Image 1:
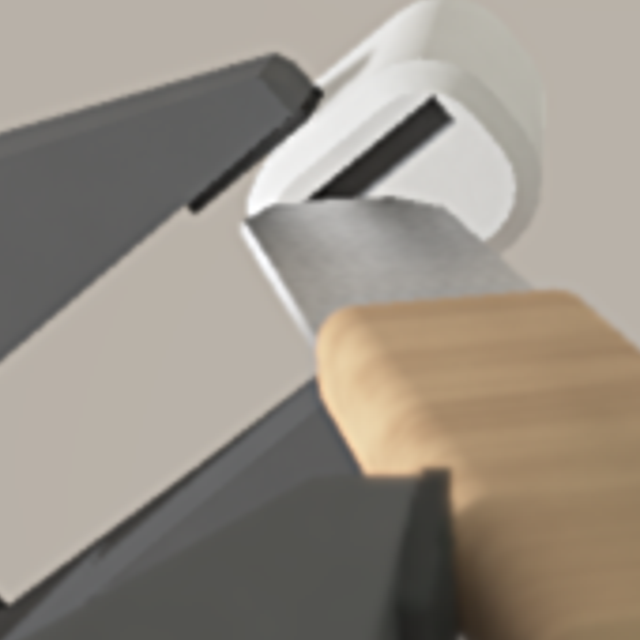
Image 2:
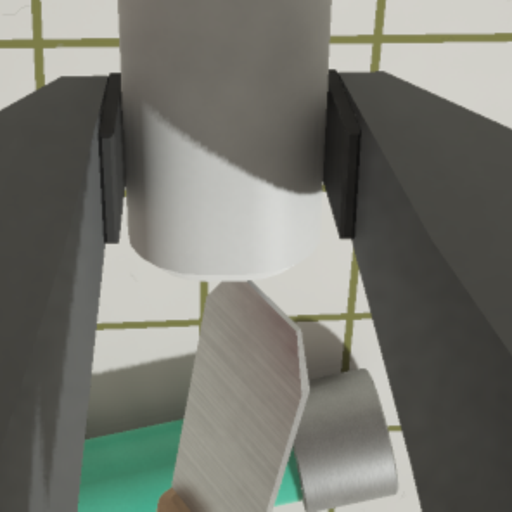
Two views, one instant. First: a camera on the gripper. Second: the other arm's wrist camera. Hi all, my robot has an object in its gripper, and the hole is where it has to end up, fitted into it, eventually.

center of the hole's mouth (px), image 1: [365, 173]
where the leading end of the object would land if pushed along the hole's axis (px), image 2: [268, 229]
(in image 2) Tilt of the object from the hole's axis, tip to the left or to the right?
right
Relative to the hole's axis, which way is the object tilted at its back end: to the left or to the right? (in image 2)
left
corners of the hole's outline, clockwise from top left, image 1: [275, 224], [433, 93], [457, 122], [299, 251]
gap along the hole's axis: 9 mm
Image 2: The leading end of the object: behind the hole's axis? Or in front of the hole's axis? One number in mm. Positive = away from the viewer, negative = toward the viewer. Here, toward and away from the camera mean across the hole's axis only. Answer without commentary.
-2
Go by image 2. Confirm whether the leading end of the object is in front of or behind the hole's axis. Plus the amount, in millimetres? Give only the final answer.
2 mm in front
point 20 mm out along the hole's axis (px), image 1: [344, 228]
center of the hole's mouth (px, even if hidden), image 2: [257, 219]
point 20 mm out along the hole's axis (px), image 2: [254, 358]
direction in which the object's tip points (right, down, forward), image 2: [0.12, -0.78, -0.61]
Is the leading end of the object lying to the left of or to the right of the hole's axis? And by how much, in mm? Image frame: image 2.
1 mm right
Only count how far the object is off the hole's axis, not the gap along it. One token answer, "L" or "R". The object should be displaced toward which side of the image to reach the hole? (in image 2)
L
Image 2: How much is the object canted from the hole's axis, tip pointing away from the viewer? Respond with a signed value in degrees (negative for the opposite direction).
-13
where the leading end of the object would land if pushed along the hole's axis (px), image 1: [341, 178]
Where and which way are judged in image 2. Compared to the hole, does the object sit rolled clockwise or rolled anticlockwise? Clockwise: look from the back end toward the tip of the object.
clockwise
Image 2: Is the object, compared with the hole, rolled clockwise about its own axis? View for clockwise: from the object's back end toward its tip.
yes
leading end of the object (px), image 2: [266, 298]
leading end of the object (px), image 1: [331, 203]
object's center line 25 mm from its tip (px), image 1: [379, 261]
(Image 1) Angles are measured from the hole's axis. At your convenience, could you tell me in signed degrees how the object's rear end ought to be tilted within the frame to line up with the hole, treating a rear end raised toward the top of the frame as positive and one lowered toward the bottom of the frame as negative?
-3°
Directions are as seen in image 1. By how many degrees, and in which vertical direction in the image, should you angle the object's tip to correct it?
3° up
